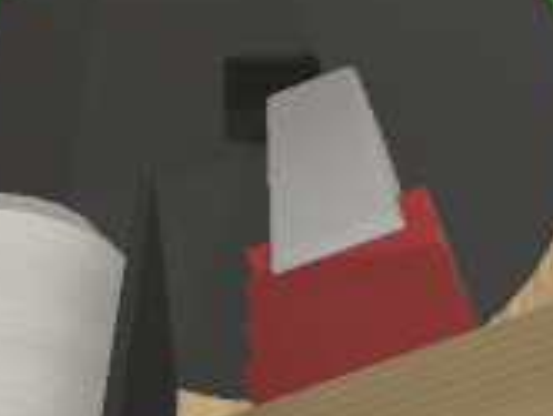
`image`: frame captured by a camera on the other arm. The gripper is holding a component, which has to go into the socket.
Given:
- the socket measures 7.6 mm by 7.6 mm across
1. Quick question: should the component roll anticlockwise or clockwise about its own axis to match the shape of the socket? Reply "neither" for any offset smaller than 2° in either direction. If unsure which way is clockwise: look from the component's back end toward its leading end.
Clockwise
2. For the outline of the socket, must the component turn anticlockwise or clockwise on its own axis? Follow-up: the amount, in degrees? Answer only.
21° clockwise
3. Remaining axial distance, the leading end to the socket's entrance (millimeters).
2.9 mm
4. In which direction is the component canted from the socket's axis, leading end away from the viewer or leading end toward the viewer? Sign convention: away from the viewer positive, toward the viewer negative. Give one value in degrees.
1
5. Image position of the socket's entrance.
(271, 99)
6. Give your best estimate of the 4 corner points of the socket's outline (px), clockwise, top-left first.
(221, 55), (319, 53), (319, 141), (225, 143)
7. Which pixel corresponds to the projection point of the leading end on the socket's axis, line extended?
(271, 115)
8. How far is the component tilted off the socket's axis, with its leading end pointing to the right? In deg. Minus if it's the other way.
-1
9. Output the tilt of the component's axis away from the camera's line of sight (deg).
26
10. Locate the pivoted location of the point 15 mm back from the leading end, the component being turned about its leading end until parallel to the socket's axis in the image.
(343, 235)
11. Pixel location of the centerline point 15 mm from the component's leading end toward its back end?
(346, 232)
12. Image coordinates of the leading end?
(325, 120)
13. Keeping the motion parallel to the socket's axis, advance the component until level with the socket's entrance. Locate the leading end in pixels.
(322, 103)
